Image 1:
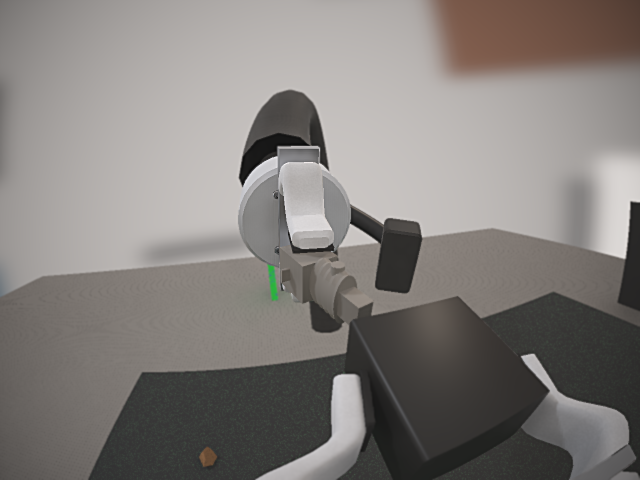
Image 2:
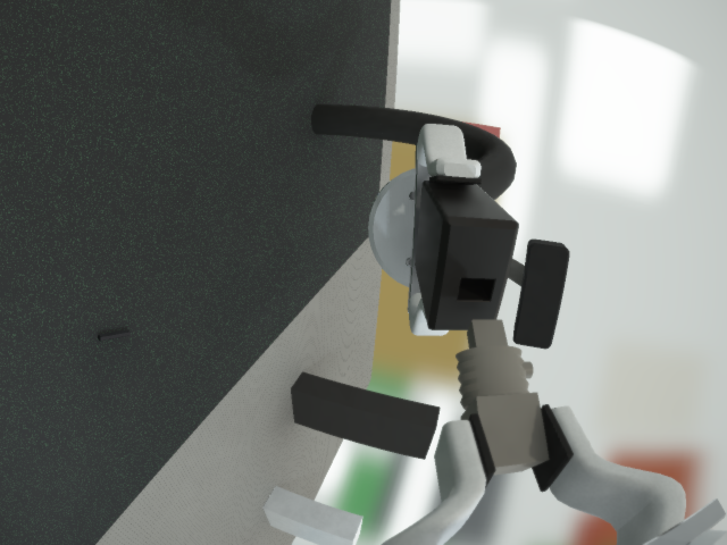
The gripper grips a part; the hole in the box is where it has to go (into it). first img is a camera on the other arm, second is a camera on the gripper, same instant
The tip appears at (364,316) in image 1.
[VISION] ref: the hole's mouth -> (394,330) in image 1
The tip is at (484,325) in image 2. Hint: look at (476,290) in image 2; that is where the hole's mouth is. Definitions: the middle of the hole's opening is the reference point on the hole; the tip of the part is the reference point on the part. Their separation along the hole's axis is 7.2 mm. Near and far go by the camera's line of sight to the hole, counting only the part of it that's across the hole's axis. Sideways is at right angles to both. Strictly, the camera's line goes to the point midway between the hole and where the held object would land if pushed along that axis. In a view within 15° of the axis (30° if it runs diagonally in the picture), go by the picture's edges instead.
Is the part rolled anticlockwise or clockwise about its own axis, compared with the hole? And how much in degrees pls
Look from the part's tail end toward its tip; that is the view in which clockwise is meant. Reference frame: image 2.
1° anticlockwise
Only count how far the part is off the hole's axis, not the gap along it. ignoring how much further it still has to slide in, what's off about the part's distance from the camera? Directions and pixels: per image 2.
it's too far
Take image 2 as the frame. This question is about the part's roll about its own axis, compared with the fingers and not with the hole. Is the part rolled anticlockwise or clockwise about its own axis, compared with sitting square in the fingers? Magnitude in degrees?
1° anticlockwise
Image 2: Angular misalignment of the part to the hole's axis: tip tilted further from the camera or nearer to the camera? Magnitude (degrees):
17° nearer
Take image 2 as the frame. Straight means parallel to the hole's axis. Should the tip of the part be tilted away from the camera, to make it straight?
Yes
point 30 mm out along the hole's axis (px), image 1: (362,282)
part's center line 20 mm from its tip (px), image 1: (329,288)
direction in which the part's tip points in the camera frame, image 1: [0.55, 0.35, -0.76]
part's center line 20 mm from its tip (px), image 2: (494,383)
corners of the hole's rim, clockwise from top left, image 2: (461,278), (495,279), (489,301), (457,300)
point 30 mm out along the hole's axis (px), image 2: (504,353)
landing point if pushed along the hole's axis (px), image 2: (478,312)
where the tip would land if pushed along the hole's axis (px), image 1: (372,329)
